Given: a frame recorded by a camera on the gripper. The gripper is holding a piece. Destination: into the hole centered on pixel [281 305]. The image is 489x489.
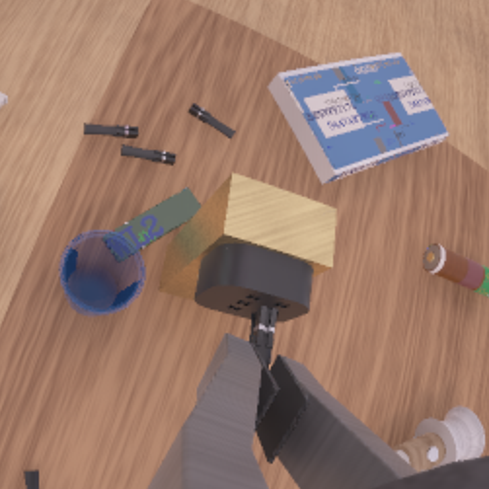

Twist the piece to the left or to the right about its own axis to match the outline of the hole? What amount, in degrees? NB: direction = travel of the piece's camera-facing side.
Hard to tell from this view: somewhere between 36 degrees left and 21 degrees right. I'd look again from closer, or from another side.
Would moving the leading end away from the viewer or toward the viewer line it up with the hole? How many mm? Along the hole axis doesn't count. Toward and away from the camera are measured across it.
Unclear from this view: probably between 28.0 mm away and 39.0 mm away. A closer look or another angle would help.
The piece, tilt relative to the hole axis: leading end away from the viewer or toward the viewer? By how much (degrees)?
Hard to tell from this view: somewhere between 27 degrees toward and 9 degrees away. I'd look again from closer, or from another side.
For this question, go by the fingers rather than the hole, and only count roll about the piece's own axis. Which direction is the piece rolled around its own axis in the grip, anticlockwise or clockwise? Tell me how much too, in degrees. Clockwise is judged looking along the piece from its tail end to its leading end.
Can't tell exactly from this view: probably between 21 degrees clockwise and 35 degrees anticlockwise. I'd look again from closer, or from another side.
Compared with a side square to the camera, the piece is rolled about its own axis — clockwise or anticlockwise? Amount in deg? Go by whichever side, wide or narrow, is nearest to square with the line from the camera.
Hard to tell from this view: probably between 53 degrees clockwise and 3 degrees anticlockwise. I'd look again from closer, or from another side.
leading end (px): [267, 308]
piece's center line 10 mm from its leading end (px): [262, 341]
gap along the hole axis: 12.4 mm
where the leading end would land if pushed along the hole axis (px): [272, 269]
